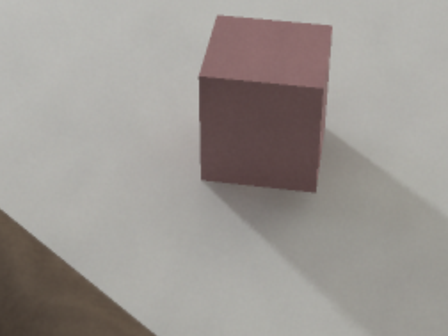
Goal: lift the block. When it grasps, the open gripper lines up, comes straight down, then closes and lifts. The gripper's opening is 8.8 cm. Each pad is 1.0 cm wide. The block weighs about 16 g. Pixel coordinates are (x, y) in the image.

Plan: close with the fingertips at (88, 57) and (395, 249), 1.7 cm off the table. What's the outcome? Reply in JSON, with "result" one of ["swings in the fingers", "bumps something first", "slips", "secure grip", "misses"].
{"result": "slips"}
